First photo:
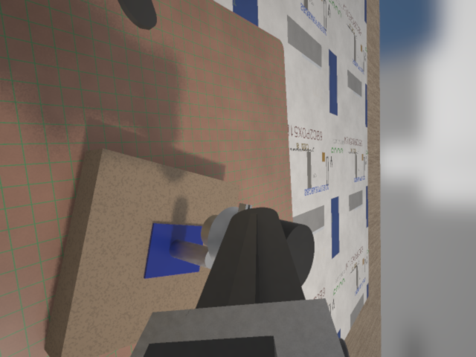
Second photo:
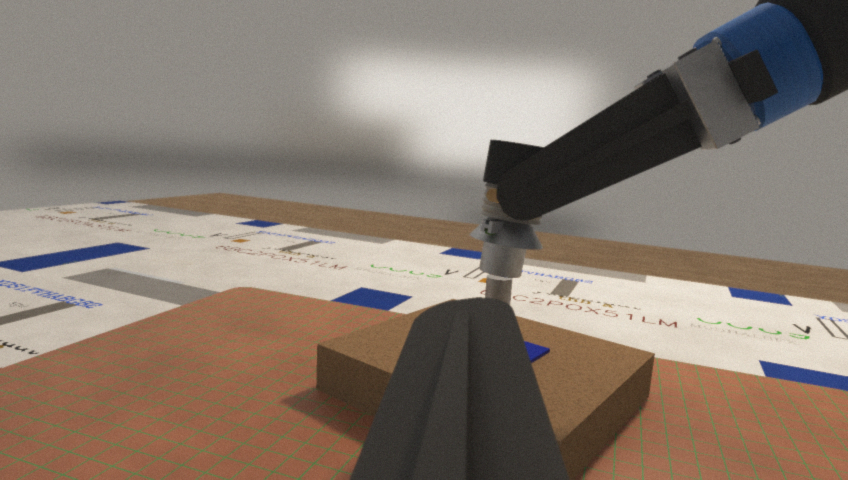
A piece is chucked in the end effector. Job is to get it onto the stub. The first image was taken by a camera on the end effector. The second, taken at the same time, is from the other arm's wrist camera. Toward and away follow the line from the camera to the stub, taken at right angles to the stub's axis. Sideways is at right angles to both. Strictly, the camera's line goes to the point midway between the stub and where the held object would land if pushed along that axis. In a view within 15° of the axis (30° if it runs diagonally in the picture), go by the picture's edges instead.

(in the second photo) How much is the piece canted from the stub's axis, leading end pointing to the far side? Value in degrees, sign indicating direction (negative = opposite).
-2
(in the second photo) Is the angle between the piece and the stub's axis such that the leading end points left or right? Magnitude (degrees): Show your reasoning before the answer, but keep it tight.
Leading end at (499, 272)
50 mm back along its center line: (520, 166)
If it were straight, that would be at (509, 164)
The difference has a component of 10.9 px right
At about 2.23 px/mm, that's 10.9 / 2.23 = 4.9 mm
Its tail end leans asin(4.9 / 50) = 6° that way, so its leading end points left
So: 6° left
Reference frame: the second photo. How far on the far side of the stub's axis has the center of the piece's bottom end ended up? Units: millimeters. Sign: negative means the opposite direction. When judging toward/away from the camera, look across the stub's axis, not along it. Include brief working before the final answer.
The second photo: leading end at (499, 272), stub at (499, 276)
The first photo: leading end at (213, 230), stub at (212, 258)
Let g be the gap along the axis, d the offset away from the second photo's camera, and s the offset to the right in the second photo
s ≈ -0.1 mm
In the second photo it looks 2.2 mm out along the axis: 0.97 g + 0.24 d = 2.2
In the first photo it looks -15.9 mm across the axis (down is positive): 0.74 d + 0.67 s = -15.9
Solving: g = 7.6 mm, d = -21.4 mm
So: -21.4
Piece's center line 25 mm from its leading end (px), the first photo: (243, 240)
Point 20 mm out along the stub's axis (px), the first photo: (235, 265)
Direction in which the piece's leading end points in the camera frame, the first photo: [-0.72, -0.07, 0.69]
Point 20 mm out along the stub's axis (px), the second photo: (502, 238)
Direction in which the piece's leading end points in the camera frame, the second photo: [-0.16, 0.97, 0.16]
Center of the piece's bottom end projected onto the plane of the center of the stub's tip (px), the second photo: (498, 287)
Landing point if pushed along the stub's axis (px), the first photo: (204, 229)
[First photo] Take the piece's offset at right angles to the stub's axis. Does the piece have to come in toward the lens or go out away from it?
out
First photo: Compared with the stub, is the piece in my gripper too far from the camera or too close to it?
It's too close to the camera.
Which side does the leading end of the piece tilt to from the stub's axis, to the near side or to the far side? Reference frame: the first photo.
Far side
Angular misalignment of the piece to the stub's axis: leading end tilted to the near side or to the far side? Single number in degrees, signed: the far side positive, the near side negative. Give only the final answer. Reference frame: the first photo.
3
